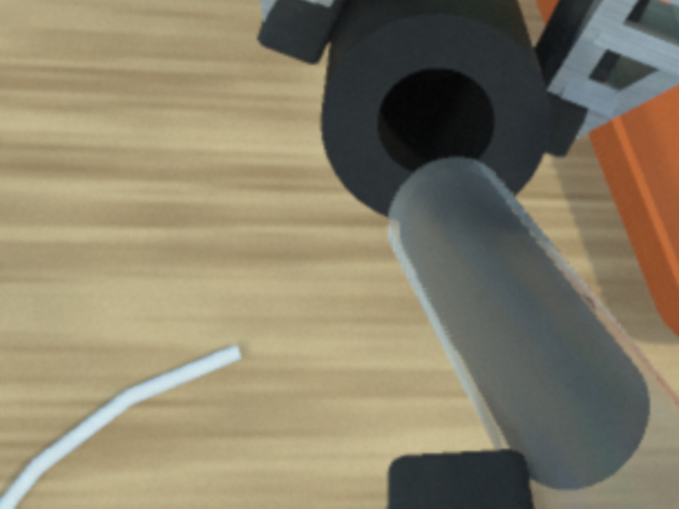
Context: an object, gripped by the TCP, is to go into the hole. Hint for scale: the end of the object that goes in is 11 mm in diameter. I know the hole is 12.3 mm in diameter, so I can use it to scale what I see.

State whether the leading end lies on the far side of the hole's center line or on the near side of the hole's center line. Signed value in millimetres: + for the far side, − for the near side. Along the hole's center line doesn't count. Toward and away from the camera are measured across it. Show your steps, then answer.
Leading end at (446, 214), hole at (436, 122)
Gap along the axis ≈ 20.2 mm
Pushed straight in, it lands at (436, 109)
Its miss has a component of 13.1 px to the near side
Scale that way ≈ 8.85 px/mm
Offset = 13.1 / 8.85 = 1.5 mm
=> -1.5

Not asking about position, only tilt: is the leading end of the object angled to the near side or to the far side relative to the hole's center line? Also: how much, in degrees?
Far side, 5°

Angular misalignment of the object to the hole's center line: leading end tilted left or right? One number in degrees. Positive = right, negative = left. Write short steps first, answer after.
Leading end at (446, 214)
30 mm back along its center line: (583, 422)
If it were straight, that would be at (473, 479)
The difference has a component of 115.4 px right
At about 16.38 px/mm, that's 115.4 / 16.38 = 7.0 mm
Its back end leans asin(7.0 / 30) = 13° that way, so its leading end points left
=> -13
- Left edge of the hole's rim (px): (377, 128)
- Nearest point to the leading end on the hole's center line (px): (446, 229)
